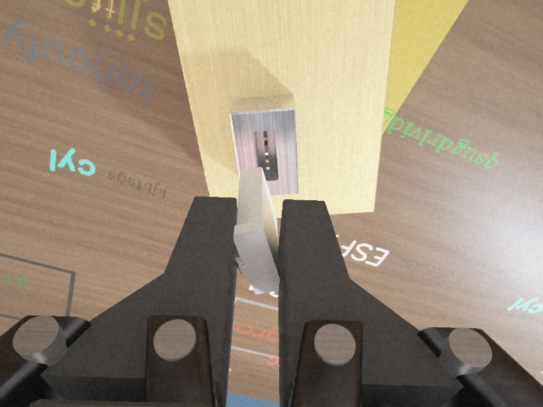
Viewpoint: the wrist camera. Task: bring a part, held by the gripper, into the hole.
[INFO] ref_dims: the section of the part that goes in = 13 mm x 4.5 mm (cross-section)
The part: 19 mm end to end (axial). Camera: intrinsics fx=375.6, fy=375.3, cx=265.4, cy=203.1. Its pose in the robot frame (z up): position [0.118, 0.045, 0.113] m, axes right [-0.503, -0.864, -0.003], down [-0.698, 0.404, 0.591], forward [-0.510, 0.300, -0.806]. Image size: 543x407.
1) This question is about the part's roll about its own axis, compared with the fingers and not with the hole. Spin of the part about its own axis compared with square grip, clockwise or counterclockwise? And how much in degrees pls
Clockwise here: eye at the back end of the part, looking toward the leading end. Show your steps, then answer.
Across its leading end, its midline runs from [248, 197] to [269, 192]
Square in the fingers, that would run from [247, 194] to [270, 195]
So it's rolled about 16° counterclockwise
Answer: Counterclockwise, 16°
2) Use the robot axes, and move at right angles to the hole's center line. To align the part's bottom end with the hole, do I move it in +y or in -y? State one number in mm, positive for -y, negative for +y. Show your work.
Move right ≈ 1.5 mm, along [-0.52, -0.85, 0.00]
Move away from the camera ≈ 0.0 mm, along [-0.85, 0.52, 0.00]
y: 1.5 × -0.85 + 0.0 × 0.52 = -1.3 mm
Answer: 1.3
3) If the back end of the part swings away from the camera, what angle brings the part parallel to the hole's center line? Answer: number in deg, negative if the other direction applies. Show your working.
Leading end at [259, 194]
10 mm back along its center line: [259, 226]
If it were straight, that would be at [258, 226]
The difference has a component of 0.6 px away from the camera
At about 4.23 px/mm, that's 0.6 / 4.23 = 0.1 mm
Its back end leans asin(0.1 / 10) = 1° that way, so its leading end points towards the camera
Answer: -1
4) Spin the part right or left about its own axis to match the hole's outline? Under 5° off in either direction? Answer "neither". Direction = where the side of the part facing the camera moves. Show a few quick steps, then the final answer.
Across its leading end, its midline runs from [248, 197] to [269, 192]
Matched to the hole, that would run from [248, 195] to [270, 193]
So it's rolled about 9° left
Answer: Right
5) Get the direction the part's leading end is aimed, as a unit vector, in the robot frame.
[0.02, 0.01, -1.00]
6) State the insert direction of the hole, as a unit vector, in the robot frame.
[0.00, 0.00, -1.00]
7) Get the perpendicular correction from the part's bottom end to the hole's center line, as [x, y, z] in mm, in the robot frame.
[-0.8, -1.3, 0.0]
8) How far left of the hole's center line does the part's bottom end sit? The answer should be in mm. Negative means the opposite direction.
1.5
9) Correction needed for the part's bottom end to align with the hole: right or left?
Right
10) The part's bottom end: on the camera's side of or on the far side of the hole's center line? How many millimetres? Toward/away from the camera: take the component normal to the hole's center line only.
0.0 mm
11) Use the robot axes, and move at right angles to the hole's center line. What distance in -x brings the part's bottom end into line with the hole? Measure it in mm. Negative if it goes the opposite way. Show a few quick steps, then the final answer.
Move right ≈ 1.5 mm, along [-0.52, -0.85, 0.00]
Move away from the camera ≈ 0.0 mm, along [-0.85, 0.52, 0.00]
x: 1.5 × -0.52 + 0.0 × -0.85 = -0.8 mm
Answer: 0.8
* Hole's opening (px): [266, 157]
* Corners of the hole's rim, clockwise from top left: [253, 131], [275, 130], [278, 180], [258, 181]
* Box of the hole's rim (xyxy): [253, 130, 278, 181]
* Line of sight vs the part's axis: 36°
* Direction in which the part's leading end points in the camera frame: [-0.01, -0.60, 0.80]
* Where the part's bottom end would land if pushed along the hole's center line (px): [260, 156]
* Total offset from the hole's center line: 1.5 mm
